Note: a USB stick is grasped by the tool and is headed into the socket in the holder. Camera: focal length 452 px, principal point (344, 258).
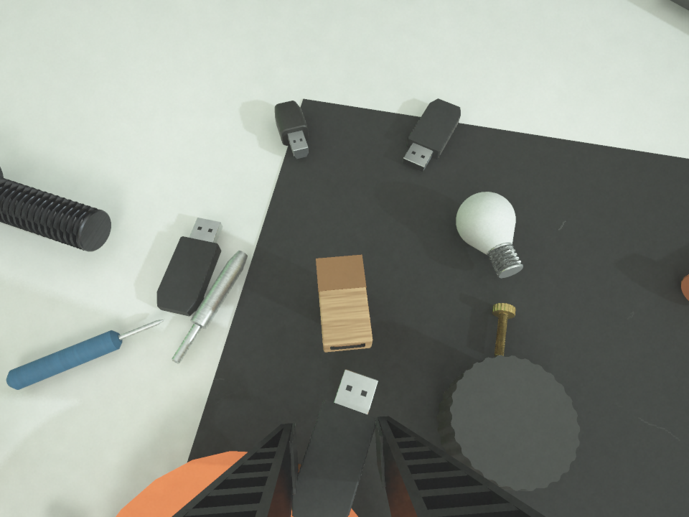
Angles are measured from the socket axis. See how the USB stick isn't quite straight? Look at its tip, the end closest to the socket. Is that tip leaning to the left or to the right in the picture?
Right
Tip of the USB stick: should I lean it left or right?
Left.
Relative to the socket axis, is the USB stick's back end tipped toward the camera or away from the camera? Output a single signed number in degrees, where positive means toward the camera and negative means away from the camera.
-1
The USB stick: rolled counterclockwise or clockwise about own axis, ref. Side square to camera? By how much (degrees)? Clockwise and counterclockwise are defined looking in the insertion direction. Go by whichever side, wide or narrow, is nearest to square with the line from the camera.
1° counterclockwise
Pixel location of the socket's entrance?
(347, 346)
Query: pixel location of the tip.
(361, 375)
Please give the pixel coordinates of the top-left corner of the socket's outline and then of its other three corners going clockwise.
(330, 346), (365, 343), (364, 347), (330, 350)
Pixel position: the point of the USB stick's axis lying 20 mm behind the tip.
(342, 434)
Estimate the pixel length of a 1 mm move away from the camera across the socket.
0.7
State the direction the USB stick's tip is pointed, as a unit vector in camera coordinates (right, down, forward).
[0.32, -0.86, 0.39]
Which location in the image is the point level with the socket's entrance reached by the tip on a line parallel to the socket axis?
(358, 345)
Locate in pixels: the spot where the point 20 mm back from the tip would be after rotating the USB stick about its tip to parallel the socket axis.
(368, 437)
